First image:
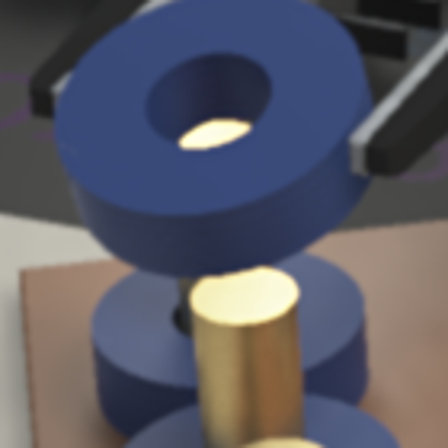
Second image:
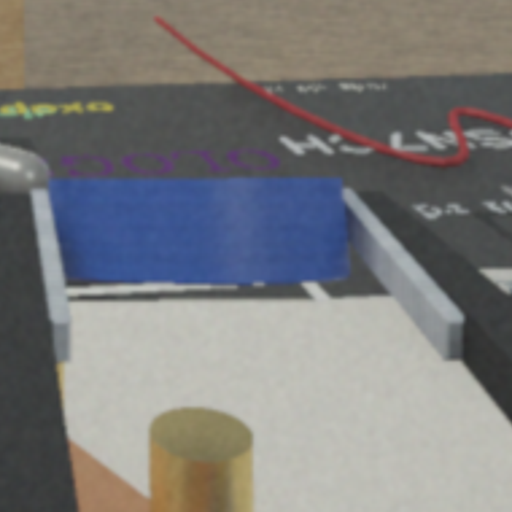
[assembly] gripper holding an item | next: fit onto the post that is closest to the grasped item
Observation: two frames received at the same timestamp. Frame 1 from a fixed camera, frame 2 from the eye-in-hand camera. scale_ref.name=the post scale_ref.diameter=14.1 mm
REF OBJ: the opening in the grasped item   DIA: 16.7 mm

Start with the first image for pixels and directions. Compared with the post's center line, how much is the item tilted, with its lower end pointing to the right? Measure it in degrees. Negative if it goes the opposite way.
9

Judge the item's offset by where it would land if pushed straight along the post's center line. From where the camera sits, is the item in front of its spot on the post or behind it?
in front

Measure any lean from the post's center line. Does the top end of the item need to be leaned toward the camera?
No
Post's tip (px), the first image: (243, 295)
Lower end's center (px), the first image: (228, 164)
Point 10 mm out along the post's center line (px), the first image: (238, 230)
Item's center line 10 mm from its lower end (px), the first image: (212, 111)
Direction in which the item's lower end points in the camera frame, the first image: [0.13, 0.73, 0.67]
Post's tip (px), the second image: (201, 433)
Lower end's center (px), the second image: (197, 274)
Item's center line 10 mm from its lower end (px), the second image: (193, 197)
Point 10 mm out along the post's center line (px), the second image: (200, 359)
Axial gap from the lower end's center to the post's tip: 21 mm
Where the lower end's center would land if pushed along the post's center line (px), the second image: (198, 426)
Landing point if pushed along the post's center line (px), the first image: (238, 301)

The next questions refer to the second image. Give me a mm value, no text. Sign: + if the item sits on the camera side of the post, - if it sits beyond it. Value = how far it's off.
-2

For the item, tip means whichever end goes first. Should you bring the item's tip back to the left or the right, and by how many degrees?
The left, 3°

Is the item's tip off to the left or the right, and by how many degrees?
The right, 3°
